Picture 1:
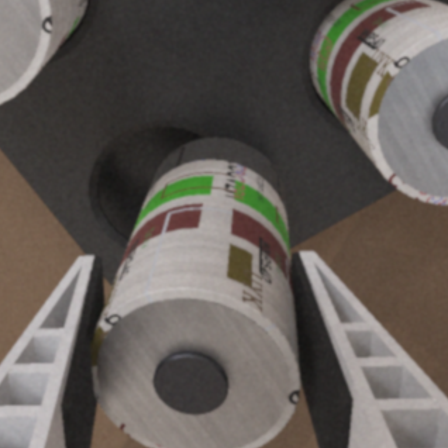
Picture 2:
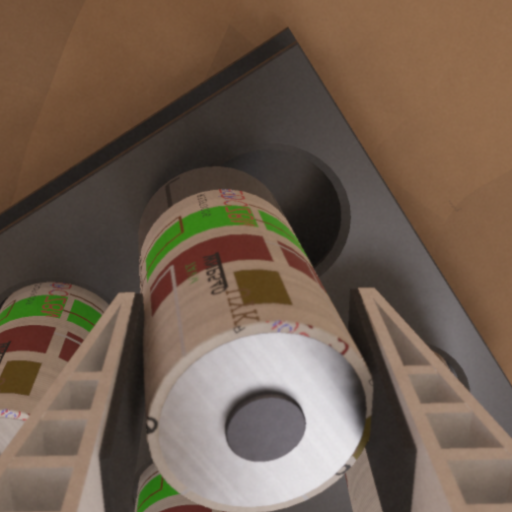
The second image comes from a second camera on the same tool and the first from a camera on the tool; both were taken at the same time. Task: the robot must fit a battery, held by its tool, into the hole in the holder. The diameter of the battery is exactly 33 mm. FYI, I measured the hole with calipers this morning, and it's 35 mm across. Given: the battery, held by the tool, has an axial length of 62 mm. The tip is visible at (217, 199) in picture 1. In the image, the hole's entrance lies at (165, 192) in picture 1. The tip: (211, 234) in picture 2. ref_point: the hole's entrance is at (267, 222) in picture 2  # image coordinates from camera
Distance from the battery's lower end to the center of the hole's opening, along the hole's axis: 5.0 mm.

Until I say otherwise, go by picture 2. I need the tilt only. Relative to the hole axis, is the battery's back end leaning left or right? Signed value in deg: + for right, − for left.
8
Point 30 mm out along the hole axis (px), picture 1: (163, 255)
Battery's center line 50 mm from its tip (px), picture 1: (198, 333)
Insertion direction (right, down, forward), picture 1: [0.00, -0.33, 0.94]
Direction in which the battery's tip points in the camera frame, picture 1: [0.13, -0.34, 0.93]
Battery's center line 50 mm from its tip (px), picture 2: (250, 374)
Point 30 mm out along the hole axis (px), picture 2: (277, 290)
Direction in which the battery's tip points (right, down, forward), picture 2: [-0.13, -0.32, 0.94]
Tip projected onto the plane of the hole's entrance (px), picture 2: (211, 224)
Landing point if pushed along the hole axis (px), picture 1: (216, 190)
